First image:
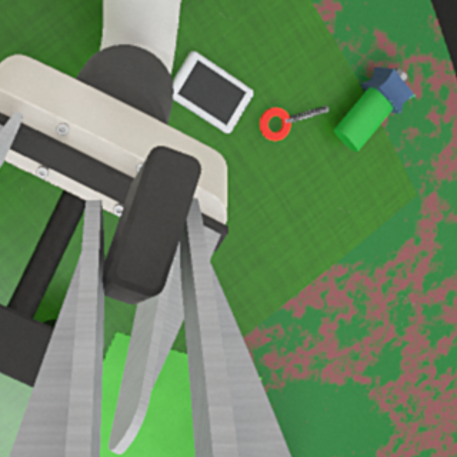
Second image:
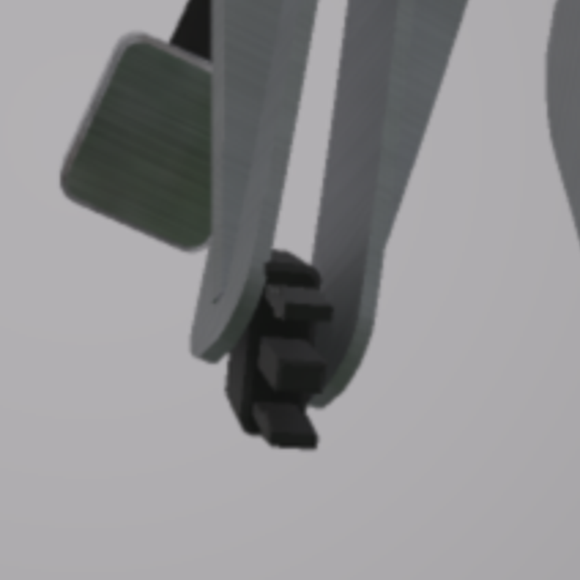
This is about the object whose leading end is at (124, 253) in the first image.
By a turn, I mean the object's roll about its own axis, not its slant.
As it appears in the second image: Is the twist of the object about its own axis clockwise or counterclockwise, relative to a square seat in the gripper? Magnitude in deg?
counterclockwise, 20°
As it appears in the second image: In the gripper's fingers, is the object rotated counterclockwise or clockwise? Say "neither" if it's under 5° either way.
counterclockwise
